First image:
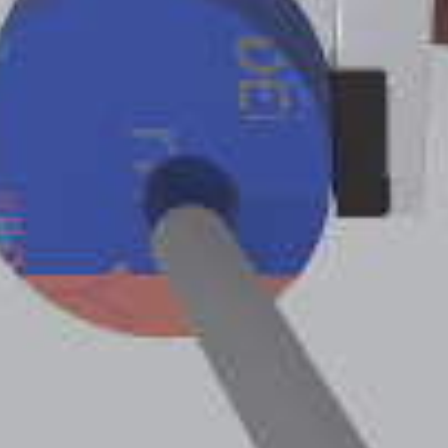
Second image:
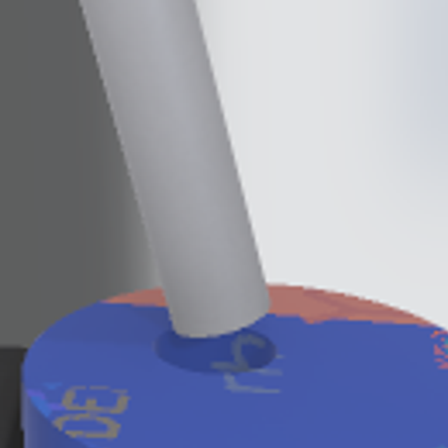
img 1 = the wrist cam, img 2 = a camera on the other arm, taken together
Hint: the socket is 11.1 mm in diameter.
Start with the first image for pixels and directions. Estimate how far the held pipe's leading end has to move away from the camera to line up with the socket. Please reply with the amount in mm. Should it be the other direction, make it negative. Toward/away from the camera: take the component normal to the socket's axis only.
-4.2

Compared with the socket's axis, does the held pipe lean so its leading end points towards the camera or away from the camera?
away

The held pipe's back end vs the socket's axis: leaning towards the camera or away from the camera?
towards

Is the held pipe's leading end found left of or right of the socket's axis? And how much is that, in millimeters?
right, 0.8 mm

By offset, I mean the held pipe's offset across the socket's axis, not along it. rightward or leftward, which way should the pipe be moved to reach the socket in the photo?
leftward

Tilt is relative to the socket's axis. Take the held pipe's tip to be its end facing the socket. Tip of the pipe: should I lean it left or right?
Right.

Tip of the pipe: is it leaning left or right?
Left.
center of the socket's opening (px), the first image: (190, 203)
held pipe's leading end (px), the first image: (190, 243)
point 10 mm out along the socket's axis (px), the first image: (184, 238)
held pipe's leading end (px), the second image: (222, 314)
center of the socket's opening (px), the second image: (215, 347)
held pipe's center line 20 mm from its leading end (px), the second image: (165, 102)
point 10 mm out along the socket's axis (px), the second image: (220, 241)
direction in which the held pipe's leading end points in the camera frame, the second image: [0.23, 0.87, 0.43]
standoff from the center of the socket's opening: 1.5 mm
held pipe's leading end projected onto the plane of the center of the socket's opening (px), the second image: (221, 329)
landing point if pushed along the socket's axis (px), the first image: (191, 238)
